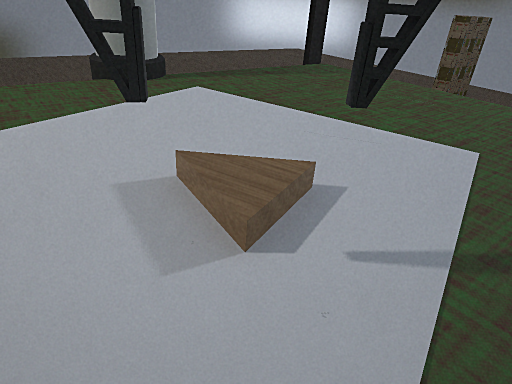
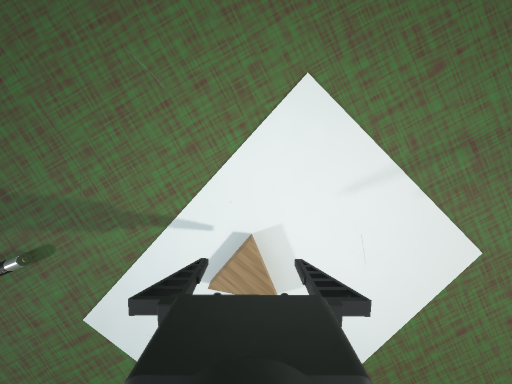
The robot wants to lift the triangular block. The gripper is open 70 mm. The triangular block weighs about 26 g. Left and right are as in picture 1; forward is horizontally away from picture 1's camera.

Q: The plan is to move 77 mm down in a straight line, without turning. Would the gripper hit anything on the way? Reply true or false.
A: true
